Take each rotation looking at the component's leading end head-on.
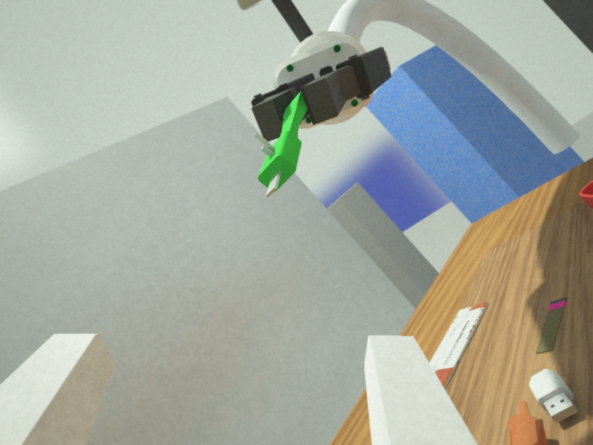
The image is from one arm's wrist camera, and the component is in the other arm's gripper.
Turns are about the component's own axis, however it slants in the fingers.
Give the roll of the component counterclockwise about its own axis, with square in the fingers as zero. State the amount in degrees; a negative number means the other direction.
27
